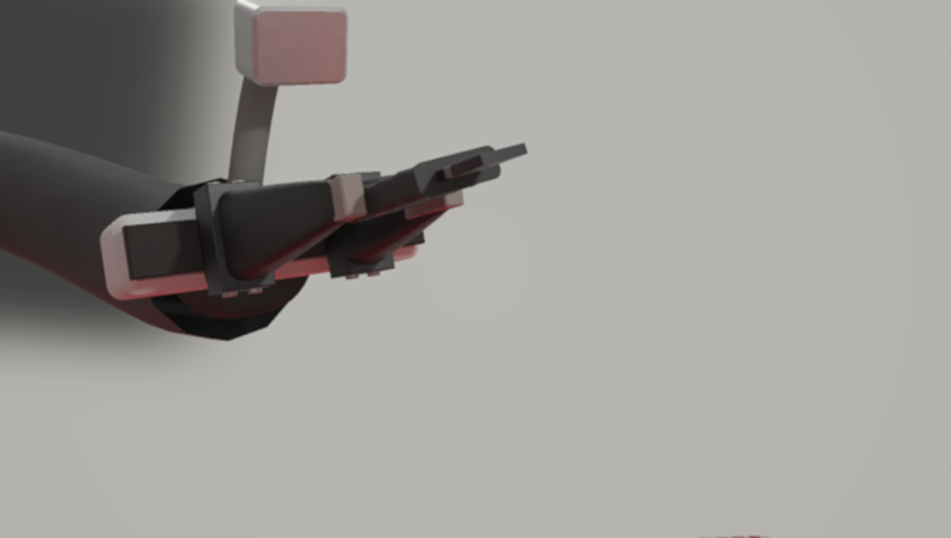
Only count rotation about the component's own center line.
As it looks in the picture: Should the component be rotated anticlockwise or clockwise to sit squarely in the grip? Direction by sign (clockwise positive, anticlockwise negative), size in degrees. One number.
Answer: 9
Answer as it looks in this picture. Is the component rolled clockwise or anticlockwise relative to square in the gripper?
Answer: anticlockwise
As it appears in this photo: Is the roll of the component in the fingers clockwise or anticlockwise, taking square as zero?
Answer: anticlockwise
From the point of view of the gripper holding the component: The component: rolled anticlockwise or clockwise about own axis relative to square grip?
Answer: clockwise
